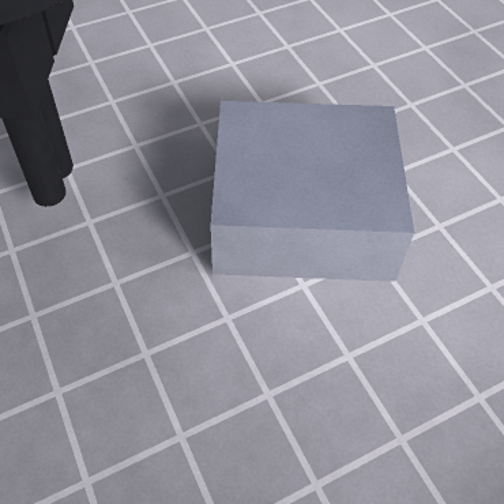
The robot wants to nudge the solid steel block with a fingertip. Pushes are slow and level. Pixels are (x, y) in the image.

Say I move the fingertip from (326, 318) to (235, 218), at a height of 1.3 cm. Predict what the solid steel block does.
It slides, and turns clockwise by about 30° (seen from above).
